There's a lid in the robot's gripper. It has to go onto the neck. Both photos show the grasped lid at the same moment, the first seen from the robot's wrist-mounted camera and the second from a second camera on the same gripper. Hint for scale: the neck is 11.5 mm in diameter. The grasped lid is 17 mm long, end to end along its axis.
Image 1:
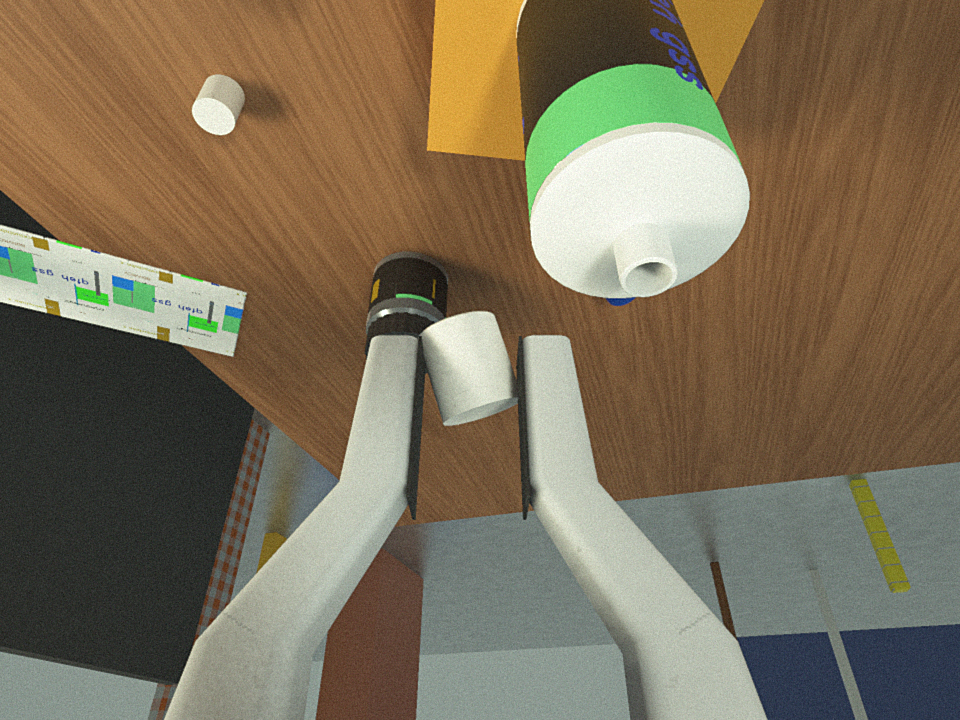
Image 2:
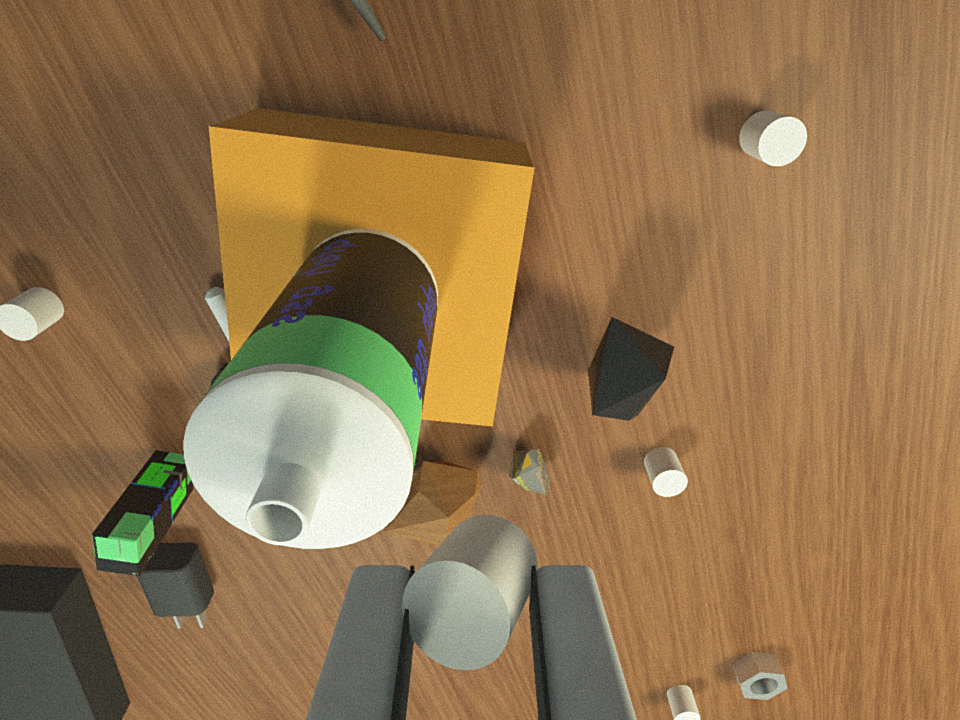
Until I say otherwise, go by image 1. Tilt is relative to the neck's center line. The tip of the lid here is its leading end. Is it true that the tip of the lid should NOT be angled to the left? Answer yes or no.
yes
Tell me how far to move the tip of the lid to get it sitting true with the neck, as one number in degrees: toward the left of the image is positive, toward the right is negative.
-14°
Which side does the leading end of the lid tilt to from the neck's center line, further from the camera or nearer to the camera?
Nearer
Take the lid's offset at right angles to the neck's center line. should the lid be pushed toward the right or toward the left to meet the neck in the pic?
toward the right
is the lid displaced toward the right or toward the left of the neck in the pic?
toward the left
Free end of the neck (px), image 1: (648, 278)
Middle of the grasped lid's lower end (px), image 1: (456, 327)
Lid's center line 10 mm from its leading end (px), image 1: (471, 375)
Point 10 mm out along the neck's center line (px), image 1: (657, 316)
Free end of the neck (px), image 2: (276, 523)
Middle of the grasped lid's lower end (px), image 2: (491, 560)
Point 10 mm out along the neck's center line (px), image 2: (258, 567)
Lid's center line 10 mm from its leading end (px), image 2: (471, 589)
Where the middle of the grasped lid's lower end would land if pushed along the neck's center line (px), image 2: (490, 513)
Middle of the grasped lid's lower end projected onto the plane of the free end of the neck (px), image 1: (457, 287)
